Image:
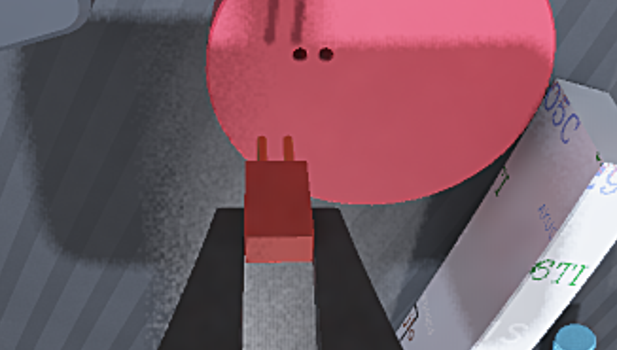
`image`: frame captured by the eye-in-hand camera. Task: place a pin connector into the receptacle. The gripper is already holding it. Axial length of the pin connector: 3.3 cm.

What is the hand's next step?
Swing the pin connector's back end 4 deg to the far side, pivoting on its leading end. Move the pin connector 8.4 mm right and 14.1 mm to the near side. Then push it straight in.
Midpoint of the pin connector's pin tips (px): [274, 139]
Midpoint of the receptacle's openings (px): [313, 54]
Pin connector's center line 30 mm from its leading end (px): [278, 237]
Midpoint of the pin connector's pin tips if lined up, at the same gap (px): [315, 77]
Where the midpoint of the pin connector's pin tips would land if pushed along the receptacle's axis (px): [274, 115]
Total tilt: 4 deg
